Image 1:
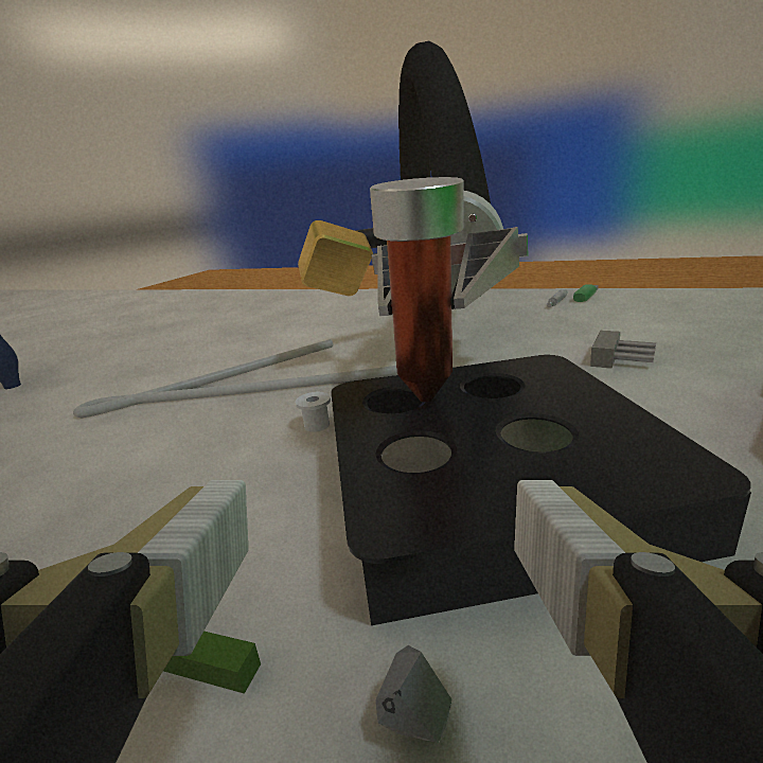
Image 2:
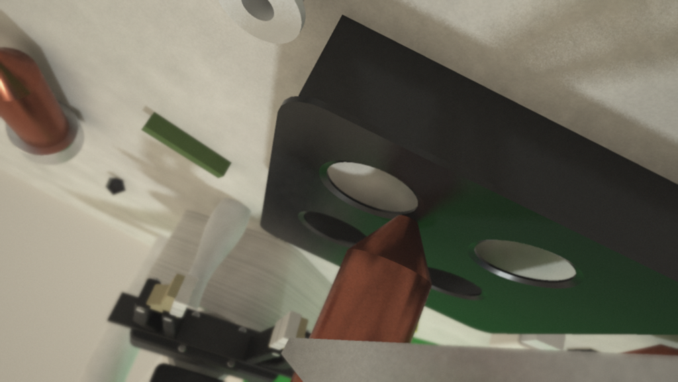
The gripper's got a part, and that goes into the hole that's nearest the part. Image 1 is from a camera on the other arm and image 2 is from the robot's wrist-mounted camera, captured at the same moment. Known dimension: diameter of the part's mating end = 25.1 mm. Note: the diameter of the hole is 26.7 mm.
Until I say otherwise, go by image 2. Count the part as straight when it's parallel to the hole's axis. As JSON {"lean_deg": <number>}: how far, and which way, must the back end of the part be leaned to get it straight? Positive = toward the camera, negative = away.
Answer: {"lean_deg": 5}
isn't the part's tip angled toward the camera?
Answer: yes
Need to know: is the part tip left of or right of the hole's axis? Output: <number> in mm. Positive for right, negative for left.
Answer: 12.6
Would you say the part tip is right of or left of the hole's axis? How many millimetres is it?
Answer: Right, 12.6 mm
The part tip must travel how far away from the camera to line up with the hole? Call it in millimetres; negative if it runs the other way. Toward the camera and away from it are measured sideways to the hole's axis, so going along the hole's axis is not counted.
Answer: -7.9
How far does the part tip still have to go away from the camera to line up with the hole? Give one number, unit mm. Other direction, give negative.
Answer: -7.9
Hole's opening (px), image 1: (394, 399)
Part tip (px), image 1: (425, 398)
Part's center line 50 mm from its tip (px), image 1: (421, 294)
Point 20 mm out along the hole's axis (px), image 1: (391, 359)
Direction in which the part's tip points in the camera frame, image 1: [0.08, 0.88, 0.47]
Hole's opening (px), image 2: (370, 192)
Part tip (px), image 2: (407, 220)
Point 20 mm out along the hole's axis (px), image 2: (342, 258)
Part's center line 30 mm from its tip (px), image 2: (367, 319)
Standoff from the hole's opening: 0.5 mm
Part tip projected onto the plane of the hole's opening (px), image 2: (408, 218)
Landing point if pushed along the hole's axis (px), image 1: (426, 399)
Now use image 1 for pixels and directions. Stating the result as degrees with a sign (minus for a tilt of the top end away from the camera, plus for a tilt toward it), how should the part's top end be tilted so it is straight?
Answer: -5°
